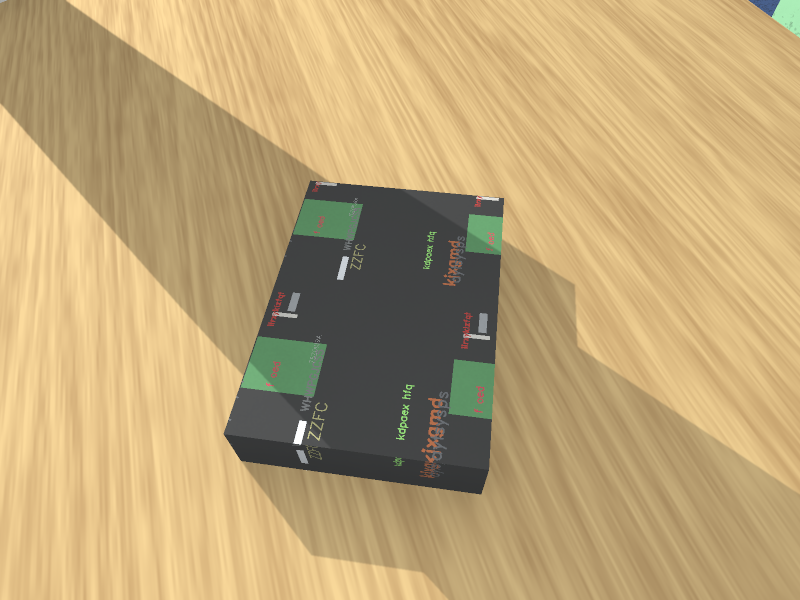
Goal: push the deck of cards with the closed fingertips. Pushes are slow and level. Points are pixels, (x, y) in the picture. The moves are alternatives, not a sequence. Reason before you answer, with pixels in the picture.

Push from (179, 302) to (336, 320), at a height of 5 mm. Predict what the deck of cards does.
Center of mass: (384, 317)
The line of the push goes through the center of mass.
That leaves almost no lever to turn it.
Answer: It slides along with almost no turn.

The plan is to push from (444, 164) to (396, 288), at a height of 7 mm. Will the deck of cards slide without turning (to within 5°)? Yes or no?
Center of mass: (384, 317)
The line of the push goes through the center of mass.
That leaves almost no lever to turn it.
Answer: Yes

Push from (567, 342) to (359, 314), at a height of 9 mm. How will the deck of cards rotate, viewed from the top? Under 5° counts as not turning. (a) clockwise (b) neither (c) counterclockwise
Center of mass: (384, 317)
The line of the push goes through the center of mass.
That leaves almost no lever to turn it.
Answer: b

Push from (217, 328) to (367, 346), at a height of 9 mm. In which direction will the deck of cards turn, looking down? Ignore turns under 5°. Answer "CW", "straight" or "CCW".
Center of mass: (384, 317)
Looking along the push, its line passes 10 mm right of the center of mass.
Pushing on the right turns it counterclockwise.
Answer: CCW

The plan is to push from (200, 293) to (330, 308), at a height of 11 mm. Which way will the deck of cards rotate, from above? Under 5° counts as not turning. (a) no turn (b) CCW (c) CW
Center of mass: (384, 317)
The line of the push goes through the center of mass.
That leaves almost no lever to turn it.
Answer: a

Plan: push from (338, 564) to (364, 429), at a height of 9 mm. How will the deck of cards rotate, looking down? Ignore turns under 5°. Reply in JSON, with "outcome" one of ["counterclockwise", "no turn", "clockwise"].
Center of mass: (384, 317)
The line of the push goes through the center of mass.
That leaves almost no lever to turn it.
Answer: {"outcome": "no turn"}
